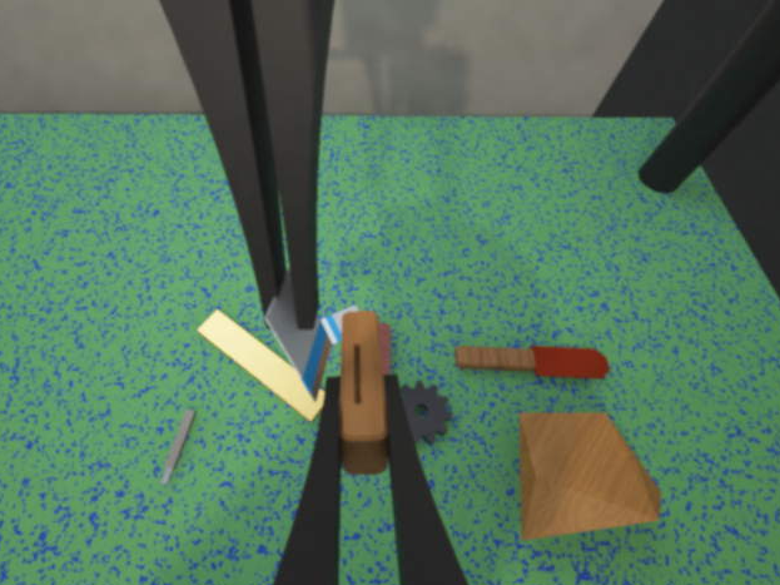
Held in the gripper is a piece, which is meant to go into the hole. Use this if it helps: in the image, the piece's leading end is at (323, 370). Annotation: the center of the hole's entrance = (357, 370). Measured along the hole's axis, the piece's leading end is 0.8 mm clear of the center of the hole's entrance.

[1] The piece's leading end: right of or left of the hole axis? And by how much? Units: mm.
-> left, 10.4 mm

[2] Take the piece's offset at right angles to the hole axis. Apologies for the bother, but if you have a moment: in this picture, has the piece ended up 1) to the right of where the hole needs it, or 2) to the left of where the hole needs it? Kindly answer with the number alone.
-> 2

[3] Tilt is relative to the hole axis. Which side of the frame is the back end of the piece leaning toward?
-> Left

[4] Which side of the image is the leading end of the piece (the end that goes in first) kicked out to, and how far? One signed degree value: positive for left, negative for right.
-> -18°

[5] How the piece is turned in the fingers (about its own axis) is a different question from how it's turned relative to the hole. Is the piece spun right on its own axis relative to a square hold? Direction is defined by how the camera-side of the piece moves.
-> no

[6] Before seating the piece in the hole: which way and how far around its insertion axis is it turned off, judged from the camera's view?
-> clockwise 9°

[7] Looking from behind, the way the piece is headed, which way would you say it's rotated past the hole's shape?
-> Clockwise.
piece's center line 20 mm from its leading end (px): (297, 322)
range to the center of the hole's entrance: 14.2 cm
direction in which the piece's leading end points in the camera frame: [0.35, 0.81, 0.48]
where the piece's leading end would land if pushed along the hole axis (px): (323, 372)
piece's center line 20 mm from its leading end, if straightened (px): (318, 320)
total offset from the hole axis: 10.4 mm
